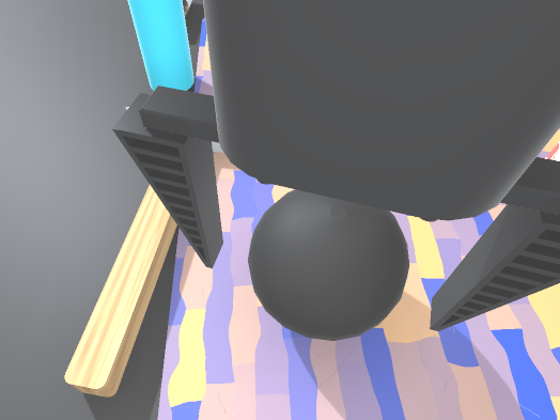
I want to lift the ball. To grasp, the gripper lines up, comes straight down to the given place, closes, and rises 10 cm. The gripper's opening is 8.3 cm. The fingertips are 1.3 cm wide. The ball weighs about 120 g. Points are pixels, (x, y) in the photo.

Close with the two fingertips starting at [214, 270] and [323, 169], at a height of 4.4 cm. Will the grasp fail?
Yes.
